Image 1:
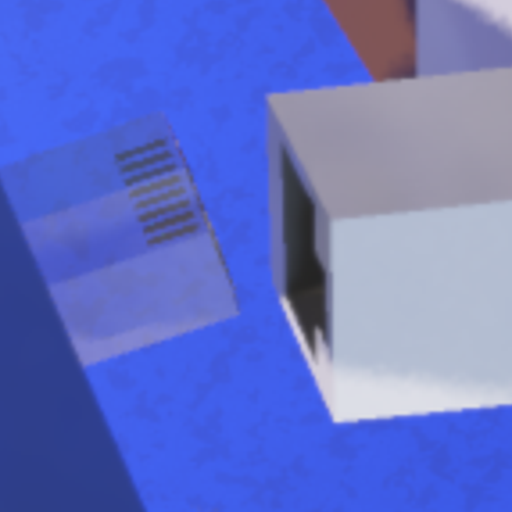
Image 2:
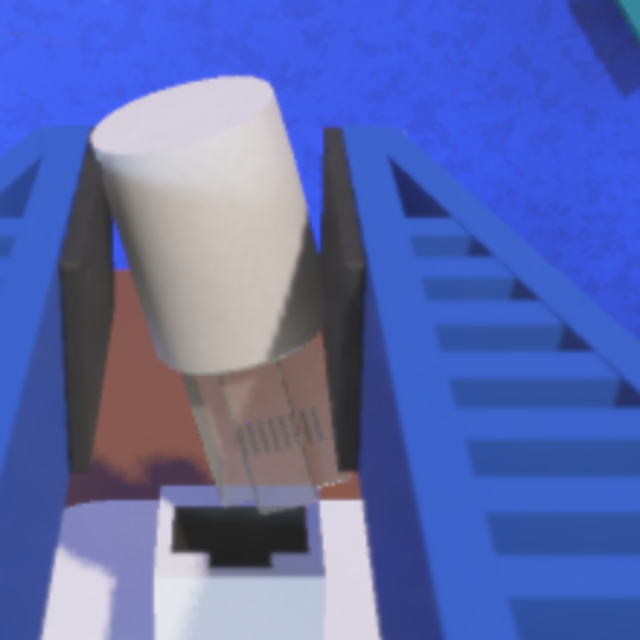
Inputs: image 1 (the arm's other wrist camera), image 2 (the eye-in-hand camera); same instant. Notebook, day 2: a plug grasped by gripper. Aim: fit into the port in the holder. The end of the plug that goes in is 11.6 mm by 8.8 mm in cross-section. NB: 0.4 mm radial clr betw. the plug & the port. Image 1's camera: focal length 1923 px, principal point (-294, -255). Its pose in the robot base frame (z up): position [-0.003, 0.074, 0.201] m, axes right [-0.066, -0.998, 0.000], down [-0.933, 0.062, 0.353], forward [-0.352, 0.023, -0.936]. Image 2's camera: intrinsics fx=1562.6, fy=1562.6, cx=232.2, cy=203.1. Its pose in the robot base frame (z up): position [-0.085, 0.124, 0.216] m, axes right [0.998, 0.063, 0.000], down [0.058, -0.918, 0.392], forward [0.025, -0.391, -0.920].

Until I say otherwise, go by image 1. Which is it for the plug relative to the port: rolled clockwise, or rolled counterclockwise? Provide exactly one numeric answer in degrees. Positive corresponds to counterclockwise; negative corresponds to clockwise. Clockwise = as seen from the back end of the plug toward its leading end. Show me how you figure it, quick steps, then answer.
Across its leading end, its midline runs from (176, 137) to (229, 281)
Matched to the port, that would run from (176, 137) to (229, 281)
So it's rolled about 0°
Answer: 0
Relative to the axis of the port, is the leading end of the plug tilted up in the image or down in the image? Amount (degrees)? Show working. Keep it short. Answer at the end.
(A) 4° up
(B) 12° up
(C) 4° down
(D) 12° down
Leading end at (203, 210)
10 mm back along its center line: (53, 261)
If it were straight, that would be at (45, 227)
The difference has a component of 34.3 px down in the image
At about 16.28 px/mm, that's 34.3 / 16.28 = 2.1 mm
Its back end leans asin(2.1 / 10) = 12° that way, so its leading end points up in the image
Answer: B
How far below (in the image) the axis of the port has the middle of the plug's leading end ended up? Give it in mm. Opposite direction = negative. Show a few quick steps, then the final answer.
Leading end at (203, 210), port at (299, 253)
Gap along the axis ≈ 6.0 mm
Pushed straight in, it lands at (298, 200)
Its miss has a component of 52.9 px up in the image
Scale that way ≈ 16.36 px/mm
Offset = 52.9 / 16.36 = 3.2 mm
Answer: -3.2
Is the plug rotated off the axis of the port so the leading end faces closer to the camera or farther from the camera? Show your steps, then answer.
If it were straight, the plug would be seen about 80° from end-on
It's seen about 88° from end-on
Its back end leans 88 - 80 = 8° farther from the camera, so its leading end points closer to the camera
Answer: Closer
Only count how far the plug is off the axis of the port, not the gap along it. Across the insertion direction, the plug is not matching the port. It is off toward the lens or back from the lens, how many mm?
Toward the lens, 2.6 mm.
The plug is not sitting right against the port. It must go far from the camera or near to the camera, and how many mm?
Far from the camera, by 2.6 mm.
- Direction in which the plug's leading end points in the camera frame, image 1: [0.93, -0.35, -0.12]
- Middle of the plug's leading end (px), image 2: (286, 474)
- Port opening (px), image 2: (239, 529)
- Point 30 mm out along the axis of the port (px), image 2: (240, 226)
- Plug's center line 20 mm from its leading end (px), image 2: (229, 279)
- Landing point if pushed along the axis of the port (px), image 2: (285, 530)
